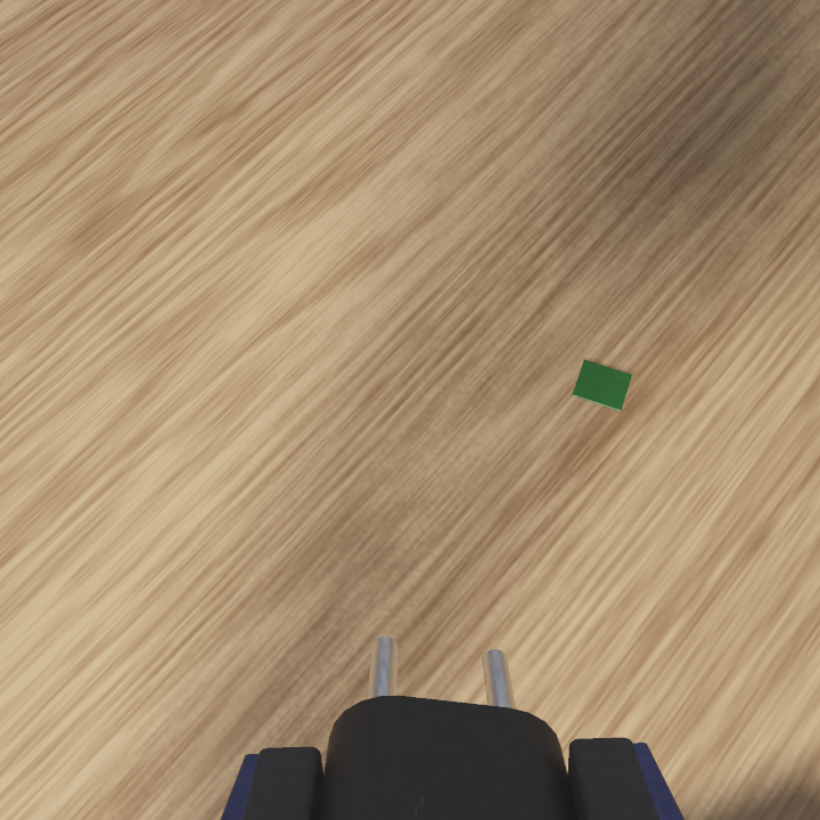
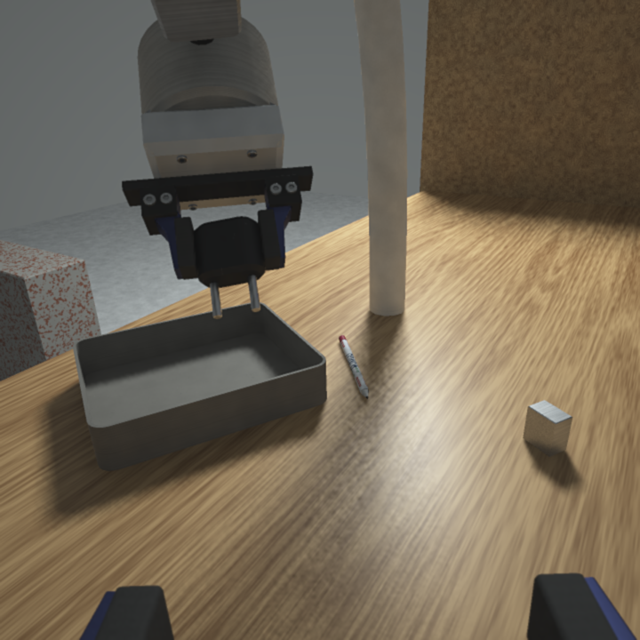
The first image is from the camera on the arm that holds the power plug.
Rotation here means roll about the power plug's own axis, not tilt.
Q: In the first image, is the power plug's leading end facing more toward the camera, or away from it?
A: away
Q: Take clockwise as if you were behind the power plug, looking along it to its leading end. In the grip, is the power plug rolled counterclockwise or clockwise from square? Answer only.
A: clockwise
